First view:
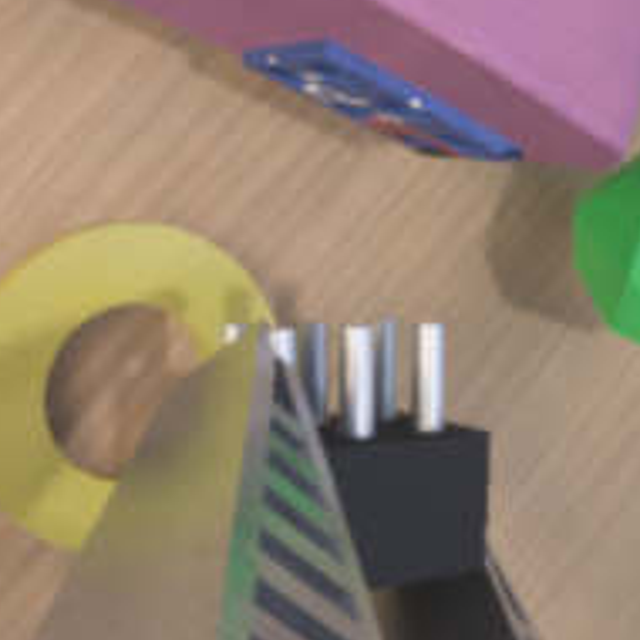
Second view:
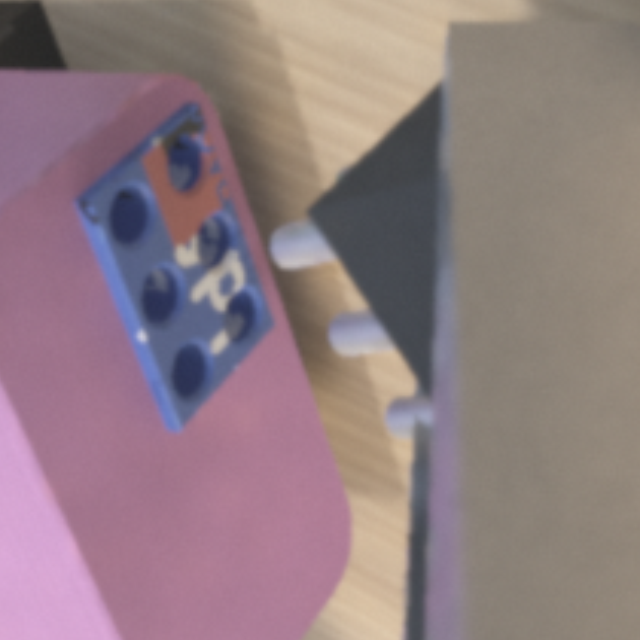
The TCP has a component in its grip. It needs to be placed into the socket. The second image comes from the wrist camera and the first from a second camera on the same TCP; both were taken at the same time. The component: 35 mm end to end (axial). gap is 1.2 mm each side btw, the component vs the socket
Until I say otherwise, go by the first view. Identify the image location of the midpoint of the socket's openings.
(379, 112)
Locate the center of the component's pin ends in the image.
(333, 323)
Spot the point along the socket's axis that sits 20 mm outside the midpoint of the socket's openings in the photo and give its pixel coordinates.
(333, 241)
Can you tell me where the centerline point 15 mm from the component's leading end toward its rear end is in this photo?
(333, 430)
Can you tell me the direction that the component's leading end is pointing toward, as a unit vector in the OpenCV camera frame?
[-0.02, -0.98, -0.20]
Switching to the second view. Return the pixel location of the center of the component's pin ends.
(375, 301)
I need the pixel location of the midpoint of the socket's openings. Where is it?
(191, 268)
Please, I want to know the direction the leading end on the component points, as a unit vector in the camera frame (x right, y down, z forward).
[-0.59, 0.14, 0.79]
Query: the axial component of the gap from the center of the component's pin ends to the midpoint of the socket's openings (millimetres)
31.1
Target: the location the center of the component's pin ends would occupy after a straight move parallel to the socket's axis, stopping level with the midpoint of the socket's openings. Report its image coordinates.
(167, 275)
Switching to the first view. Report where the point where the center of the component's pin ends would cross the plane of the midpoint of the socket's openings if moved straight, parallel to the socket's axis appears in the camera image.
(407, 117)
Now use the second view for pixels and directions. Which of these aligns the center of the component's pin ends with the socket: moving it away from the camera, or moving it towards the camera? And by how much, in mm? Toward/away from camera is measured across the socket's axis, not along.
4.5 mm away
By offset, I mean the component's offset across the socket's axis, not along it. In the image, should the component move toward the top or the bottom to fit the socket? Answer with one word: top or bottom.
top
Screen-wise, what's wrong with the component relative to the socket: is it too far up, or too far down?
It's too far down on the screen.
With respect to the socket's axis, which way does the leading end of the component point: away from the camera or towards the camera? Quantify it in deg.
18° away
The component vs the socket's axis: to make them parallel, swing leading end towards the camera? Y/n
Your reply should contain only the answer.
Yes
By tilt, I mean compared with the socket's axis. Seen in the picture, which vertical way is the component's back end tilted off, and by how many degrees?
Up, 11°
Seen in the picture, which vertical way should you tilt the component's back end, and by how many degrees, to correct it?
Down, 11°
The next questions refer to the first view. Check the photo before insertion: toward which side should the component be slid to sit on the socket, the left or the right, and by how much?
The left, 3.9 mm
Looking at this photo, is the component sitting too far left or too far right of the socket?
It's sitting too far right.
